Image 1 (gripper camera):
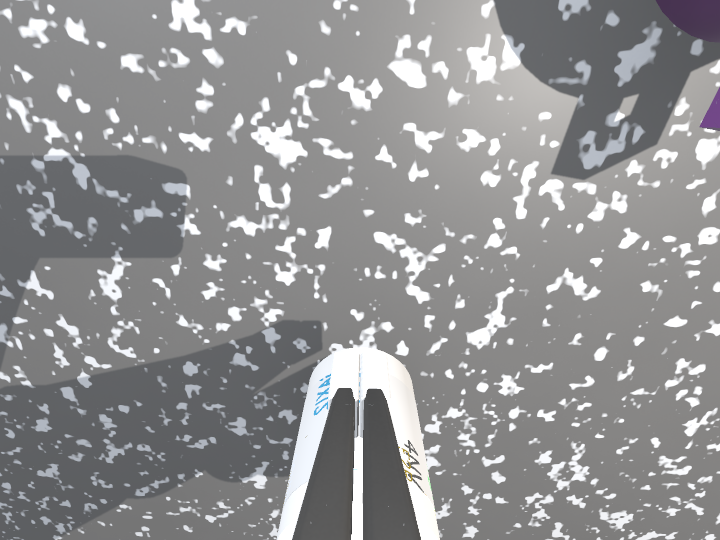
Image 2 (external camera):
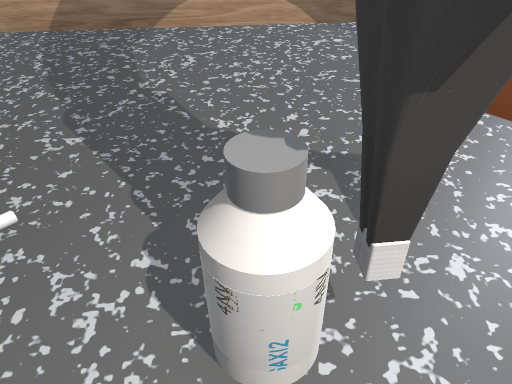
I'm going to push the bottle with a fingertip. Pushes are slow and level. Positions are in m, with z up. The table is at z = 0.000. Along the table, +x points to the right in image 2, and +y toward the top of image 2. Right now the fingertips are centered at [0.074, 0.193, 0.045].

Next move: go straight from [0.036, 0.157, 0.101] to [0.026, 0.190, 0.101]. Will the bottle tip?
Yes
